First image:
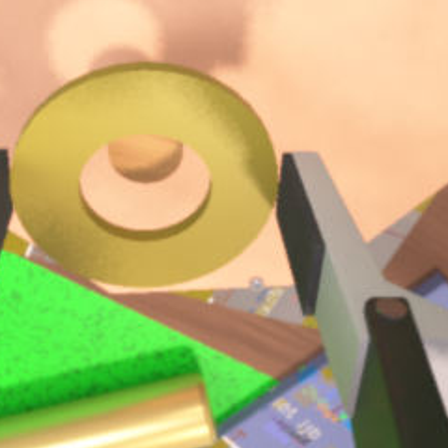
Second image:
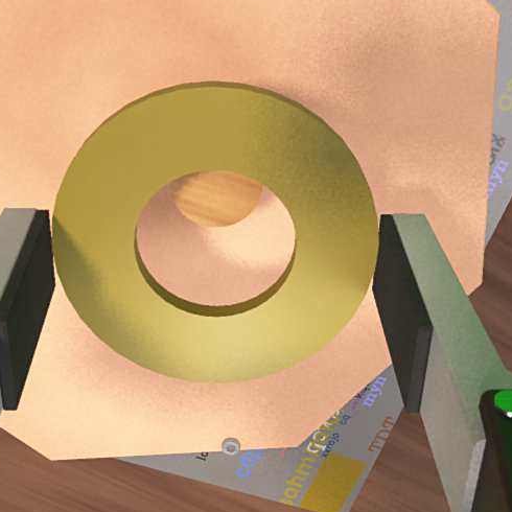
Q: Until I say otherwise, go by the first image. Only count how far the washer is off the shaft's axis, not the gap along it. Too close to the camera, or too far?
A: Too close.
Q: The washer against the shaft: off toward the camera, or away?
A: toward the camera
